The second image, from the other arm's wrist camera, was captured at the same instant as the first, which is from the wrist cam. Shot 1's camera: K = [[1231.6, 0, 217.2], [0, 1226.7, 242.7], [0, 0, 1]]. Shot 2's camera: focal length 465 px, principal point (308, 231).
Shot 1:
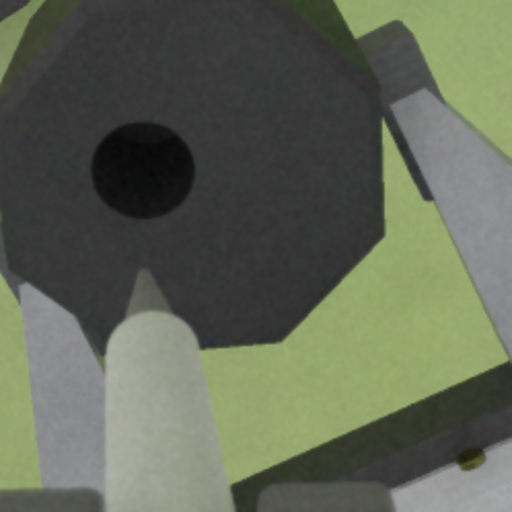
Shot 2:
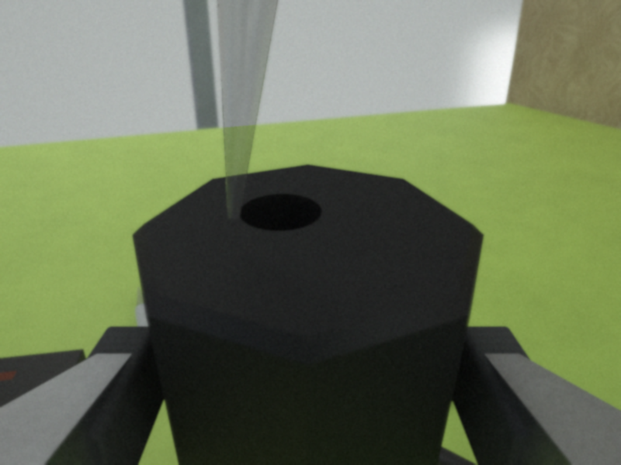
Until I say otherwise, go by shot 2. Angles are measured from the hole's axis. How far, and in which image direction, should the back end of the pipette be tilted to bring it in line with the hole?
8° to the left

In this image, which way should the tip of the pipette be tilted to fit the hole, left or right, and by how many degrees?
Right, 8 degrees

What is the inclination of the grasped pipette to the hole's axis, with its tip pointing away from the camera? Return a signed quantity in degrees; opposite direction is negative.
-6

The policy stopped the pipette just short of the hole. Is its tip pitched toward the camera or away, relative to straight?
Its tip is pitched toward the camera.

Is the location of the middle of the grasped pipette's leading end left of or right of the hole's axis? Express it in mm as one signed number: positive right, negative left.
-7.6

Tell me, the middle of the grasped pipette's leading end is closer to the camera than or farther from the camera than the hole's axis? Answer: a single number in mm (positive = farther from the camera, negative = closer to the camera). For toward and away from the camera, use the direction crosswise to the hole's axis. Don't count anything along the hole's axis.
-11.3

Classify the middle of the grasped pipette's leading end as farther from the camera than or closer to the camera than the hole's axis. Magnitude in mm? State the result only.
closer, 11.3 mm

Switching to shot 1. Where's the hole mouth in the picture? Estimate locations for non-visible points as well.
(143, 171)

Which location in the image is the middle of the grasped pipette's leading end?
(144, 274)

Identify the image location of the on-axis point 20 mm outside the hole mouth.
(139, 226)

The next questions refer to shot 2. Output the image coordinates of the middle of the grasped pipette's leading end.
(233, 217)

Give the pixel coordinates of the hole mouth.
(280, 210)

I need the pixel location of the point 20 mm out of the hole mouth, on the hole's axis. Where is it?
(277, 96)

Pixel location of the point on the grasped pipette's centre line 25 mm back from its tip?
(244, 37)

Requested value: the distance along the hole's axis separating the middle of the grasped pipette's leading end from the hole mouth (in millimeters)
5.0 mm

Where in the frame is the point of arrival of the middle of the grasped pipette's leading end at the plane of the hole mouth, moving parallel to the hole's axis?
(236, 246)

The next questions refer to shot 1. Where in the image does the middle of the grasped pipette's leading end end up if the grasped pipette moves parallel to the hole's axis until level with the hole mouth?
(145, 259)

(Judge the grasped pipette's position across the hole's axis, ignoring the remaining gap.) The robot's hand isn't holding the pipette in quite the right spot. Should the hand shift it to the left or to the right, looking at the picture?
It should shift it to the left.

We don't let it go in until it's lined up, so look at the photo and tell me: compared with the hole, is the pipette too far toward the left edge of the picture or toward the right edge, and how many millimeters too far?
Toward the right edge, 0.9 mm
